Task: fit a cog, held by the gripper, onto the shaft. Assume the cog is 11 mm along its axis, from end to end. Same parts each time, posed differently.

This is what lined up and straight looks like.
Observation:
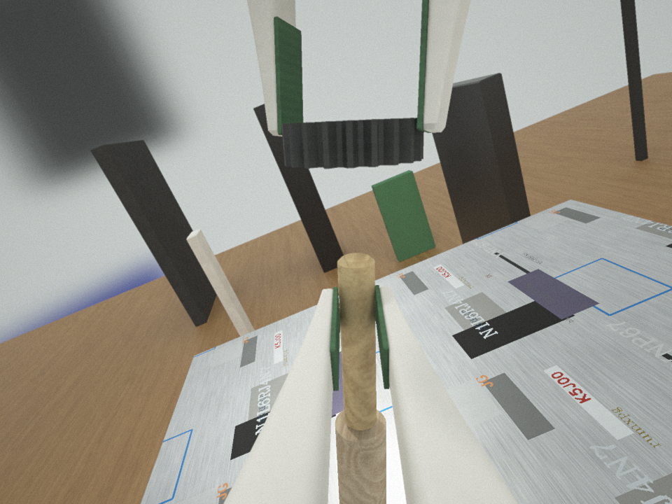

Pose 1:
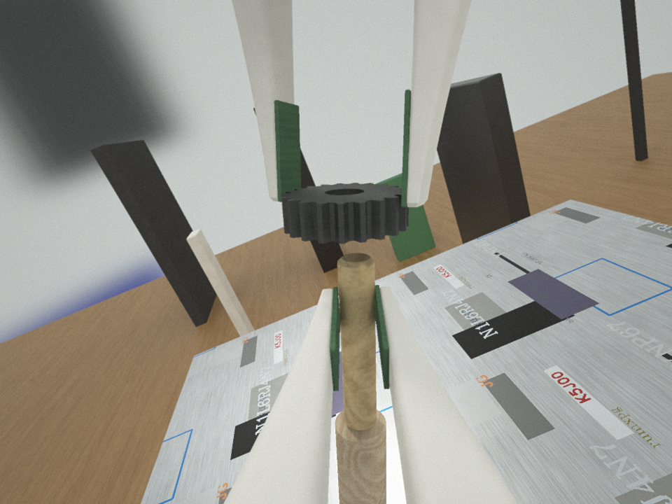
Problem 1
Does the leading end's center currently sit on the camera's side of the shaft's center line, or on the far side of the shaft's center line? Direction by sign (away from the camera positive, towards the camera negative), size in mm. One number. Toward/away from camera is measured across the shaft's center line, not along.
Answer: 6.3
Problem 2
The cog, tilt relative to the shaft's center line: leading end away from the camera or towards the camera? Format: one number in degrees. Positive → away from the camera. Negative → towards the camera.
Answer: 0
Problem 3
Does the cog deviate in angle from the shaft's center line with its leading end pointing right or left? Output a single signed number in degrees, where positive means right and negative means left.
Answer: 0
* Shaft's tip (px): (355, 257)

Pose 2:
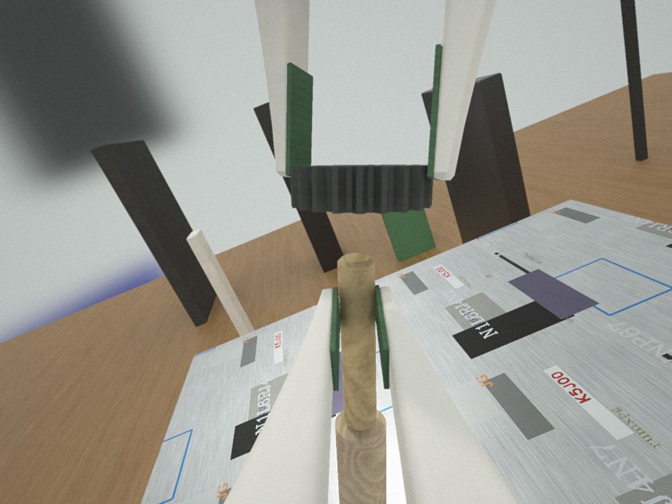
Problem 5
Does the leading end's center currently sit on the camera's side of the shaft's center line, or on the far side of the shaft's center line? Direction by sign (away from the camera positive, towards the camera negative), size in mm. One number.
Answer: -5.0
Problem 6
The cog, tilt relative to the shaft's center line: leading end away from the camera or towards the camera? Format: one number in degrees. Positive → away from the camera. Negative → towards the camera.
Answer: -5
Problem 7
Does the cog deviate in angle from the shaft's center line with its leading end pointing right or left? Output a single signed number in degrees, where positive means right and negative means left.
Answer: -2
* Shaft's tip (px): (355, 257)

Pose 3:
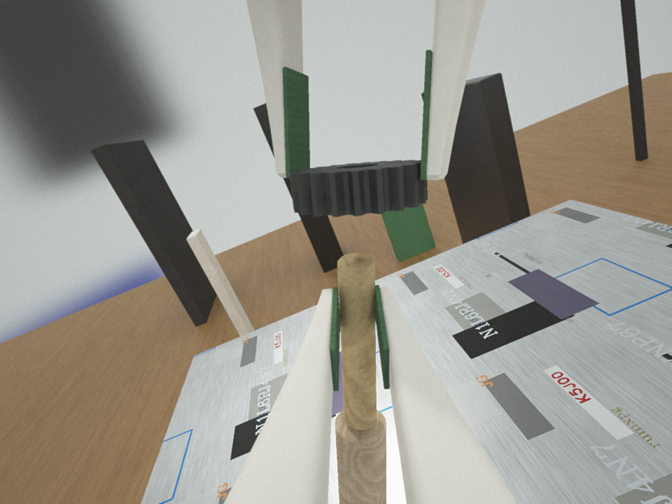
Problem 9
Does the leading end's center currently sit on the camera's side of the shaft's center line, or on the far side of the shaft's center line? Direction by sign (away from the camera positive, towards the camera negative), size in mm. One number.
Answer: -0.1
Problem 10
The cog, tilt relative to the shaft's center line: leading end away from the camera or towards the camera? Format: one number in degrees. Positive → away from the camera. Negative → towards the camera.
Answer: -2
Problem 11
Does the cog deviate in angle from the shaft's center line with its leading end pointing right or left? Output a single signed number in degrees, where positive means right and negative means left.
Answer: 3
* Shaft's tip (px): (355, 257)
